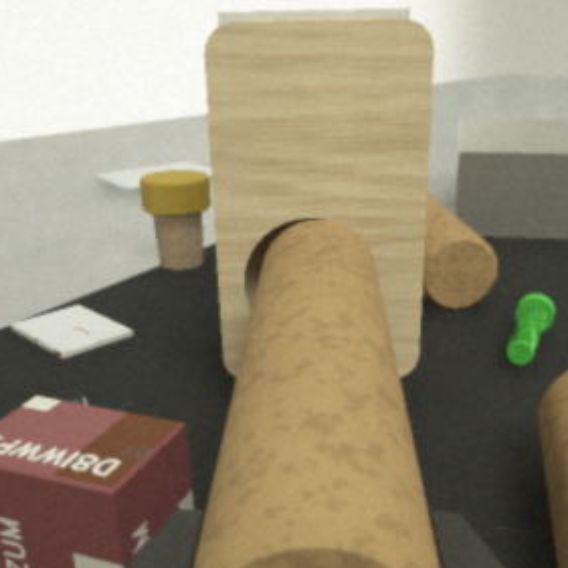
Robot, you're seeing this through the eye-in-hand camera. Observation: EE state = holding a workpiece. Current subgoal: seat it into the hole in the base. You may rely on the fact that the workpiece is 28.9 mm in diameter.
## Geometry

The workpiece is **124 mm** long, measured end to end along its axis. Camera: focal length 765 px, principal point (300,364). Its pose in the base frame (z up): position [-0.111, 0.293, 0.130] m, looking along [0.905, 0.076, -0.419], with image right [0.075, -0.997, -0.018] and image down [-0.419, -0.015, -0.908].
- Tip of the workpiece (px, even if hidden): (318,274)
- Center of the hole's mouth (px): (309,282)
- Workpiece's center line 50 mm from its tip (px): (318,355)
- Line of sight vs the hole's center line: 18.7 deg
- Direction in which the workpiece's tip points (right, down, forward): [0.02, -0.42, 0.91]
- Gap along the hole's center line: 0.5 mm
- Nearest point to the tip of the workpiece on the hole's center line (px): (309,283)
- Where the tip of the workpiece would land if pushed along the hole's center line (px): (318,273)
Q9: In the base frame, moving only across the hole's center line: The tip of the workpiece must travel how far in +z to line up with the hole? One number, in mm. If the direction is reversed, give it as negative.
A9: -2.5
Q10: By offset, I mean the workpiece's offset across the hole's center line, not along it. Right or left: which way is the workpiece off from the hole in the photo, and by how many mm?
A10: Right, 2.5 mm
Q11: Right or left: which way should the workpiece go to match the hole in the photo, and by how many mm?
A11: Left, 2.5 mm
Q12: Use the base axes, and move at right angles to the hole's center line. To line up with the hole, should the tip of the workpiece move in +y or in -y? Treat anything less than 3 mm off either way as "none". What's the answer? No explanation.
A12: none
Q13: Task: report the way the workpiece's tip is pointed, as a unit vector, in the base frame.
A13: [1.00, 0.05, 0.00]
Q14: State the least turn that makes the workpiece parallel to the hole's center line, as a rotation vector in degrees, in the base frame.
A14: [0, 0, 2]
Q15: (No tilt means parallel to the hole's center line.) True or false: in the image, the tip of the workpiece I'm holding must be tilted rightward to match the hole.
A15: False
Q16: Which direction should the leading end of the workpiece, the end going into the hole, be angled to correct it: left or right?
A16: left
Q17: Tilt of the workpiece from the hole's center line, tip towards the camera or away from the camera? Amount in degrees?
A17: Towards, 0.1 deg
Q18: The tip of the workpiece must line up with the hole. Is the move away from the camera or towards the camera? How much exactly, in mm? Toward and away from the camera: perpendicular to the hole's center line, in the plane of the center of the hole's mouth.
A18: Away, 2.4 mm
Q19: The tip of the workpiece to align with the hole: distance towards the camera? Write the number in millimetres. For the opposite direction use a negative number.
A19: -2.4
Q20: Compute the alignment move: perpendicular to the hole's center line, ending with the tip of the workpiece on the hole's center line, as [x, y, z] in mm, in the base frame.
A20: [-0.2, 2.3, -2.5]
